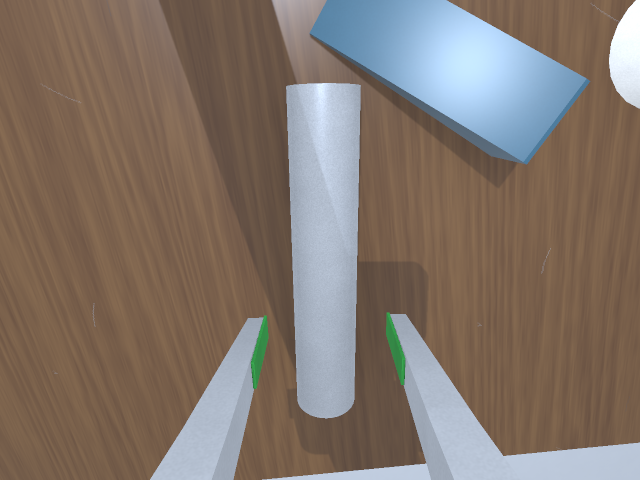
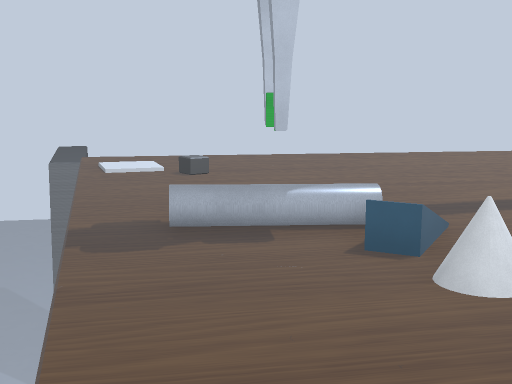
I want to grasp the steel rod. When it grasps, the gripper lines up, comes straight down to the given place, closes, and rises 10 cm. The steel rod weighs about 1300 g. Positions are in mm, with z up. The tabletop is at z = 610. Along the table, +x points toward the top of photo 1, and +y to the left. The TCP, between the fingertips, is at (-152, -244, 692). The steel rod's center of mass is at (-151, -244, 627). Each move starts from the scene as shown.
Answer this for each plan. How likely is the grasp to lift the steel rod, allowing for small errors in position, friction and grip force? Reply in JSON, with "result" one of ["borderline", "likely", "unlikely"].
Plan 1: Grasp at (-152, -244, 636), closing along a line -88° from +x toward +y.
{"result": "unlikely"}
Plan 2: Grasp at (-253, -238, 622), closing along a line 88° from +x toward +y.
{"result": "unlikely"}
